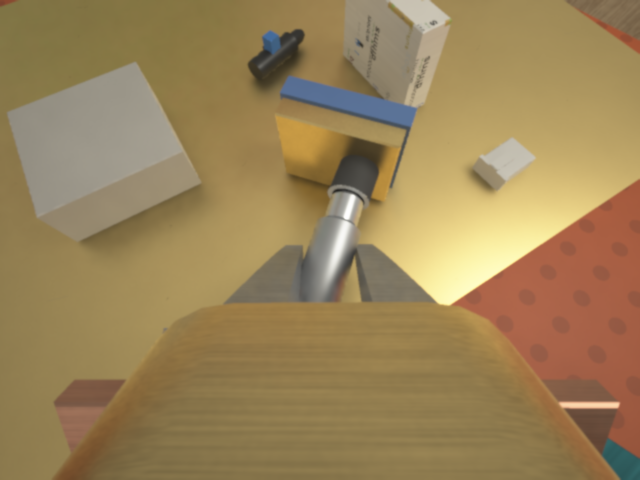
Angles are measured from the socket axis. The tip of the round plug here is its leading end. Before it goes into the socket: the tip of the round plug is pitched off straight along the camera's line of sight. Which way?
Toward the lens
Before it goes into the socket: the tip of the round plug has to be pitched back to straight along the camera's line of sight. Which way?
Away from the lens
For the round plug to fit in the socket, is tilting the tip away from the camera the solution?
Yes
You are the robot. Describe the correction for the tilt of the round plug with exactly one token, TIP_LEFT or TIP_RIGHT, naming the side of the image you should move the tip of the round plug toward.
TIP_RIGHT
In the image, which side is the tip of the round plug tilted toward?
Left
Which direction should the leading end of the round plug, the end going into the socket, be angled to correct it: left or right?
right
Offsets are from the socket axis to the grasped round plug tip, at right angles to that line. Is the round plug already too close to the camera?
Yes
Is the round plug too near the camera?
Yes
